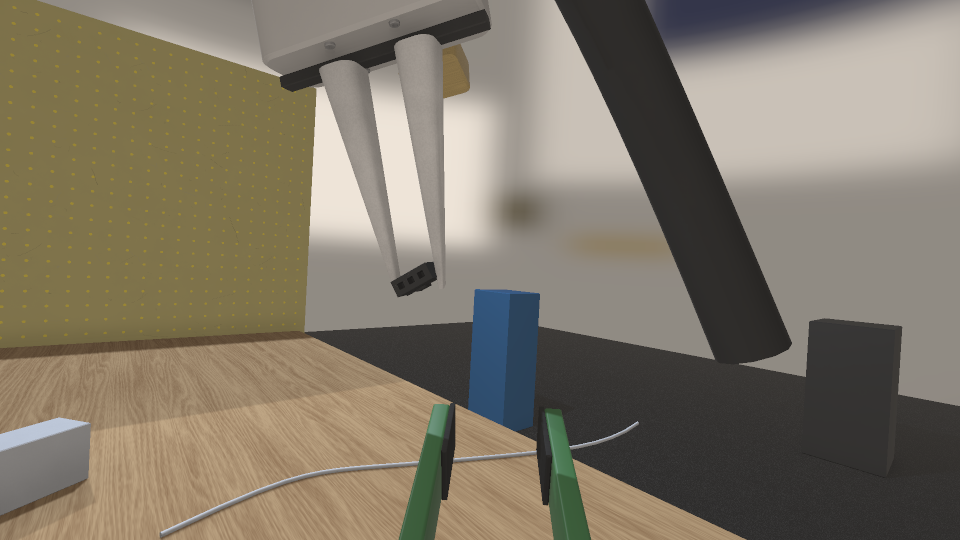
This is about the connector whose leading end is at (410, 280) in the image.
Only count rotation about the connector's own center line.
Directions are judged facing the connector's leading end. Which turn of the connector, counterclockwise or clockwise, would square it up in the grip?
Clockwise
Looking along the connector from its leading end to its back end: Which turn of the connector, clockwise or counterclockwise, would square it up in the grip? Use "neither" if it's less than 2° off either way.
Clockwise
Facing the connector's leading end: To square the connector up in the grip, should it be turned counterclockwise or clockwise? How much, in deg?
Clockwise, 19°
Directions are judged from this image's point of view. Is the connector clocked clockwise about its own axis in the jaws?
No
